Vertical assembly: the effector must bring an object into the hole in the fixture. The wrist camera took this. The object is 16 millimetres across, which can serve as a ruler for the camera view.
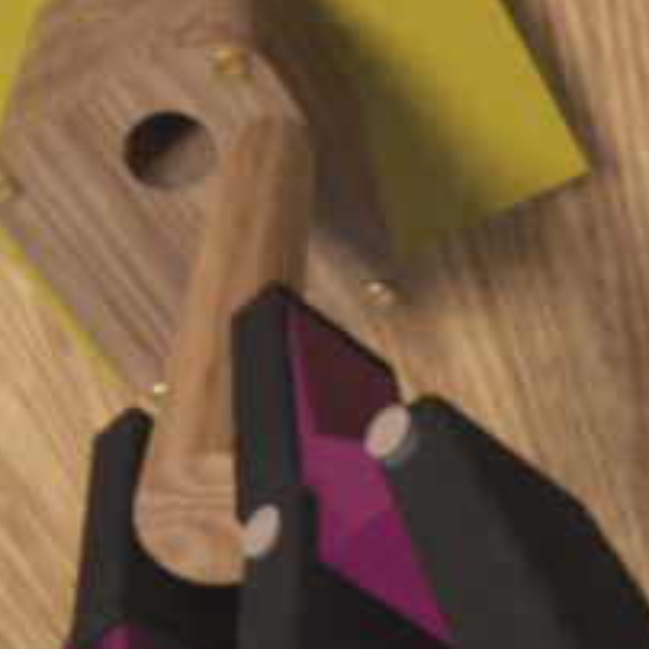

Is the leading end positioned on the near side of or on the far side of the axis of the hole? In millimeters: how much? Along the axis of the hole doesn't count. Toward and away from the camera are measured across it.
0.4 mm to the near side
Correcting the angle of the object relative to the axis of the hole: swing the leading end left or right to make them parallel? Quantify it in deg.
6 deg left
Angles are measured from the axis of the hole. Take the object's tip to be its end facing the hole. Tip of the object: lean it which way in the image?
Left
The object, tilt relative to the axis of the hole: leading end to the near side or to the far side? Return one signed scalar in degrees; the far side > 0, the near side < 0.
8
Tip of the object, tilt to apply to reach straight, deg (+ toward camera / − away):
8°
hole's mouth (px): x=169, y=152
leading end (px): x=268, y=158
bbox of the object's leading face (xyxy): [223, 115, 314, 200]
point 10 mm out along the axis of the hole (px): x=168, y=182
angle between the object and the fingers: 10 deg
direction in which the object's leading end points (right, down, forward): [0.11, -0.32, 0.94]
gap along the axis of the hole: 3.5 mm
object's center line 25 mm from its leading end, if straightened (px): x=275, y=241
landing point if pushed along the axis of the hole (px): x=267, y=148
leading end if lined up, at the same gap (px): x=169, y=162
